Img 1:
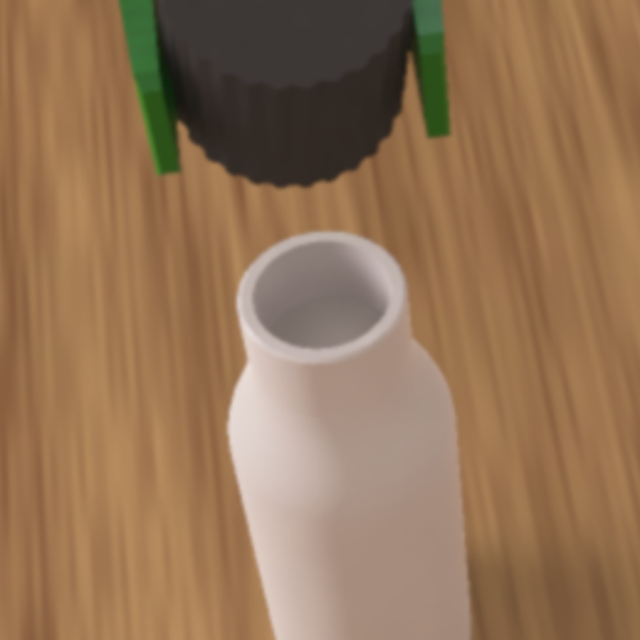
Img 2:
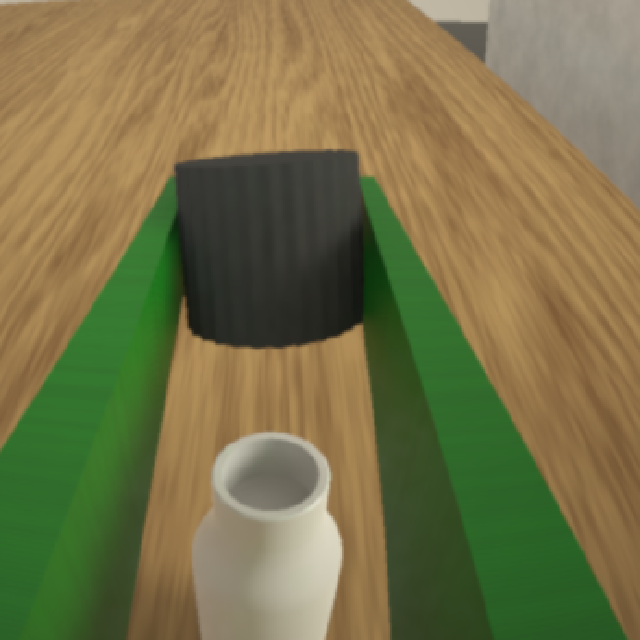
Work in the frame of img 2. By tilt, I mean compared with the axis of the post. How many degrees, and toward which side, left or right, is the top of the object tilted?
4 degrees, left
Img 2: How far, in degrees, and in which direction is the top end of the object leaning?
4° to the left
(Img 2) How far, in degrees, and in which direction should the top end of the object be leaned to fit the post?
4° to the right
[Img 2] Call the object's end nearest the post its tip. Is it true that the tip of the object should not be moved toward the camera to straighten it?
Yes
